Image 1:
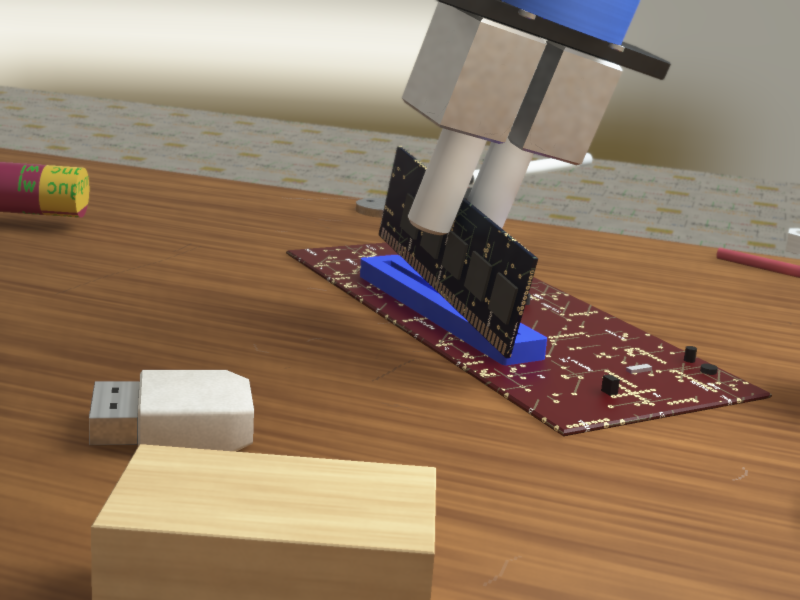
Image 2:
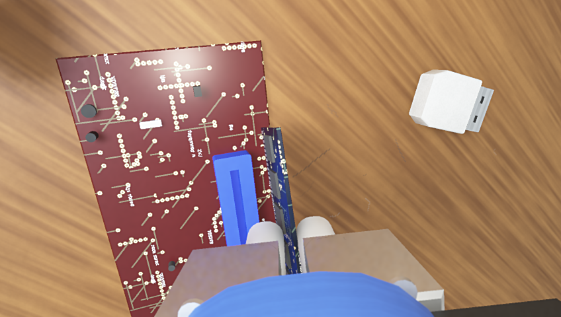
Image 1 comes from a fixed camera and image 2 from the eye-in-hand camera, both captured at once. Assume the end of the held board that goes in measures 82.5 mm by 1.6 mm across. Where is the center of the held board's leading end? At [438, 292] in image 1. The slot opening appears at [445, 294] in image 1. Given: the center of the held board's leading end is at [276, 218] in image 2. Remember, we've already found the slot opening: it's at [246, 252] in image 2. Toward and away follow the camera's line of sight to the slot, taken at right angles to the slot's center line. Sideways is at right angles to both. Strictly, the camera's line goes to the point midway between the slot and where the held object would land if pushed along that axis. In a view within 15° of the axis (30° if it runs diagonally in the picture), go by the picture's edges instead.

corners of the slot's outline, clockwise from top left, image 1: [381, 261], [391, 260], [521, 334], [511, 335]
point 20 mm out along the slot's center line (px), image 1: [450, 237]
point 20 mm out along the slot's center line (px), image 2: [254, 278]
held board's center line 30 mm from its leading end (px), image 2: [293, 241]
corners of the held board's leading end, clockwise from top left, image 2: [261, 131], [265, 131], [291, 299], [287, 300]
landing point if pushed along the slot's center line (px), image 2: [272, 210]
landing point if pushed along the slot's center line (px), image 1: [436, 316]

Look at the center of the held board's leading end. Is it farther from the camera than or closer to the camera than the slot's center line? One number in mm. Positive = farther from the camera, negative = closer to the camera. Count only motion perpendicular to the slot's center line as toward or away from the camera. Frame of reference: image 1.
-24

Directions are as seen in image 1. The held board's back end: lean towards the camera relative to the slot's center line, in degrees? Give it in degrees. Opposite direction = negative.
8

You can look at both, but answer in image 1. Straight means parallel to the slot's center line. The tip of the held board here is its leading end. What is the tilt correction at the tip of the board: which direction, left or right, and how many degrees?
Right, 8°

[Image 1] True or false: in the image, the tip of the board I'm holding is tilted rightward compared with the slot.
False

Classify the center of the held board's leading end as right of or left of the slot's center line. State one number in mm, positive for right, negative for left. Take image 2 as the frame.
19

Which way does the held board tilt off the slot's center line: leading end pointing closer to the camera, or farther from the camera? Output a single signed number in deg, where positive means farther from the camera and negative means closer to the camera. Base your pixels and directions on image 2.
12

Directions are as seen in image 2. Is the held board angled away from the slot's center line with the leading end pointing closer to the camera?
no
